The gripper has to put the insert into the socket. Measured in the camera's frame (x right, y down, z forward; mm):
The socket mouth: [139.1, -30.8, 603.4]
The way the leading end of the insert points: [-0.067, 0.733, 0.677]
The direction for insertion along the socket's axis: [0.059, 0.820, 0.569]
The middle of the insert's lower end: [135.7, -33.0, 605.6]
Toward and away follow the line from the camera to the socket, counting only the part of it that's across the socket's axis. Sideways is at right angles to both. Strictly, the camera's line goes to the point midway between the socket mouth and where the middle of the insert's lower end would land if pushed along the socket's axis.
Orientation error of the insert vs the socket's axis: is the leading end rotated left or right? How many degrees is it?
Left, 9°
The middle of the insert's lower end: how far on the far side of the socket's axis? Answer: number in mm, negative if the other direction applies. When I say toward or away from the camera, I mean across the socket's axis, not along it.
+2.3
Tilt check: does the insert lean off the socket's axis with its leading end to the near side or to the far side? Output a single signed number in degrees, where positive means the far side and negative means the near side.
+6
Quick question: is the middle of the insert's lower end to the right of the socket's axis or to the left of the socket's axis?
Left
